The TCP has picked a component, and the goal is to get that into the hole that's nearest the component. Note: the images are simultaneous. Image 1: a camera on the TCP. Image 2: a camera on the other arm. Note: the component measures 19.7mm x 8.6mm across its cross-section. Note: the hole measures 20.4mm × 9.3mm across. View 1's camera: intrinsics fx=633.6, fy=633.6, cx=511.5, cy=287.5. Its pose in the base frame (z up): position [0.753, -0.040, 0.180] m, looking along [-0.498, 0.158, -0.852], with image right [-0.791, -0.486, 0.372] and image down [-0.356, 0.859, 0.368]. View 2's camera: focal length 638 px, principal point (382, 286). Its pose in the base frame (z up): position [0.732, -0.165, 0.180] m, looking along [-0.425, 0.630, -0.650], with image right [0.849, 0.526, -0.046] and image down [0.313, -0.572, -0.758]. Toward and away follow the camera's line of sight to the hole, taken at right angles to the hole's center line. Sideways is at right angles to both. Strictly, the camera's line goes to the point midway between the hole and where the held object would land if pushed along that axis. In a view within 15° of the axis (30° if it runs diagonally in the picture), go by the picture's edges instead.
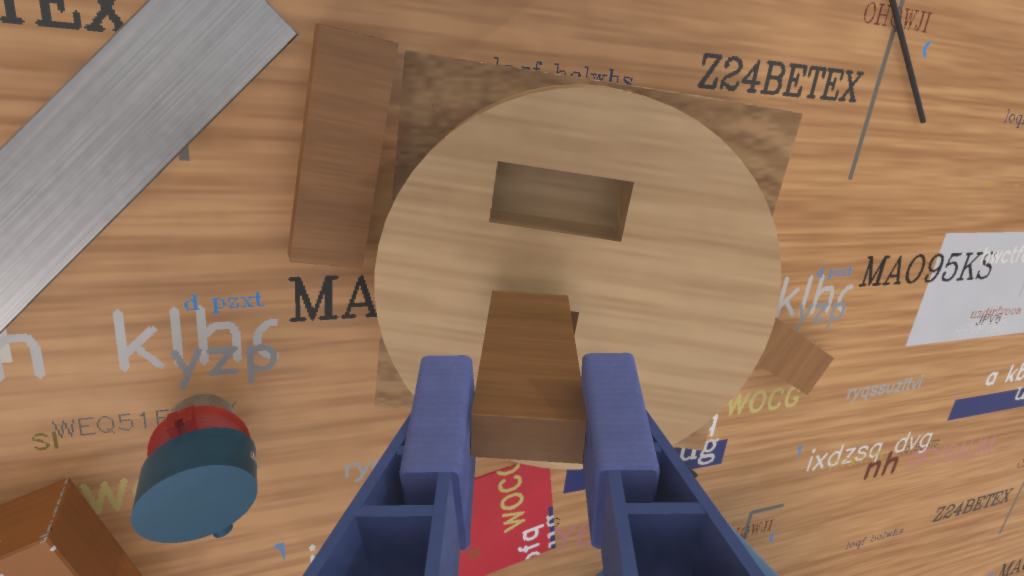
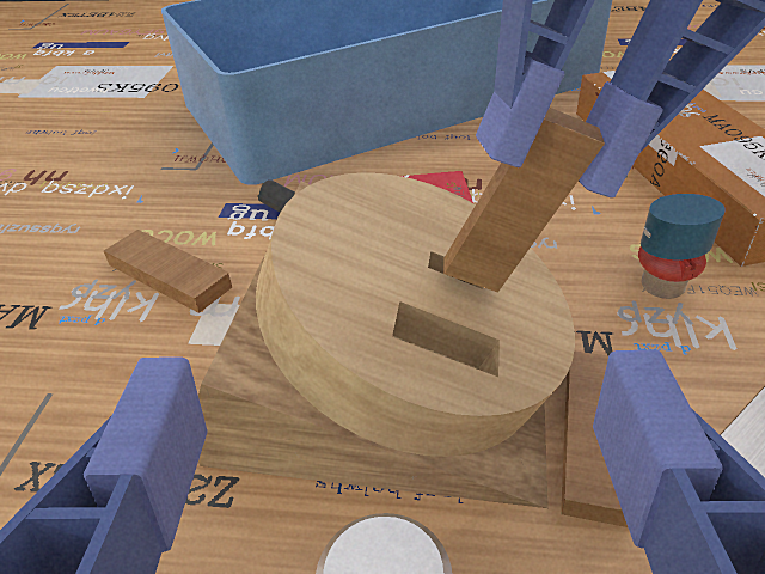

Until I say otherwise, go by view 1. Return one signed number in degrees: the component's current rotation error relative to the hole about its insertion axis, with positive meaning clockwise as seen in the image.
-5.3
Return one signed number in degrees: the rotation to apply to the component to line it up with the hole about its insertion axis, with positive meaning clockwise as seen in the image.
5.3
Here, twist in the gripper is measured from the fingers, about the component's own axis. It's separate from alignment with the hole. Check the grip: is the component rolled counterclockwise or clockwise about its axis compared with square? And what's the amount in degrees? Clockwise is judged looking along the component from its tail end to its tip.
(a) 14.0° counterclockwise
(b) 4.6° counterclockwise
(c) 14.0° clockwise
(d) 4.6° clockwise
d
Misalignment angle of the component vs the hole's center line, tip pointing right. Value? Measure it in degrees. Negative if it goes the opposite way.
0.8
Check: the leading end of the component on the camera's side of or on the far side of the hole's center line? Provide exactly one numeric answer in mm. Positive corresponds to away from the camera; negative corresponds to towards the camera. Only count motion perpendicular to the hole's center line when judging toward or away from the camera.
-6
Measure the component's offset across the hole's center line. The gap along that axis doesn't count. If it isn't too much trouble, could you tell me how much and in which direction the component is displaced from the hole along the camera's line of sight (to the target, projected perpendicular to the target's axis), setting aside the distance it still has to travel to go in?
6 mm toward the camera
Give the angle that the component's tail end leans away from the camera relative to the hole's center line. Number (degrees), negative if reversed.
-0.2
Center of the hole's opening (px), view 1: (539, 322)
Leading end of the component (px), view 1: (529, 308)
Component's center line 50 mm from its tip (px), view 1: (528, 405)
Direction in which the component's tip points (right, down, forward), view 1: [0.03, -0.34, 0.94]
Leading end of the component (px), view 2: (470, 275)
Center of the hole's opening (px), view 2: (456, 270)
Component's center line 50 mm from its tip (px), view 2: (548, 156)
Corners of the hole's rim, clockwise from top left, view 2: (430, 251), (483, 272), (482, 289), (427, 267)
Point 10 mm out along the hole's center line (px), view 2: (468, 249)
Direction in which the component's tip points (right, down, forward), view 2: [-0.35, 0.66, 0.66]
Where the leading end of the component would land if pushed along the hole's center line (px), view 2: (465, 284)
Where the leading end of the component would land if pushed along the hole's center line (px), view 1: (528, 301)
